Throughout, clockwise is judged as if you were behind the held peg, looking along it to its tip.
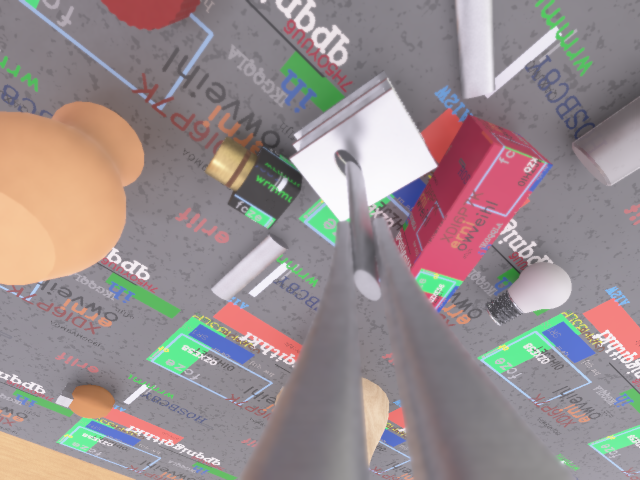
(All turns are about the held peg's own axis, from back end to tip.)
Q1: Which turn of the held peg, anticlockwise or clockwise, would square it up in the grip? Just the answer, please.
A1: Clockwise
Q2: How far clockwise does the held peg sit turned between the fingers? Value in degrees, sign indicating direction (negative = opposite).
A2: -21
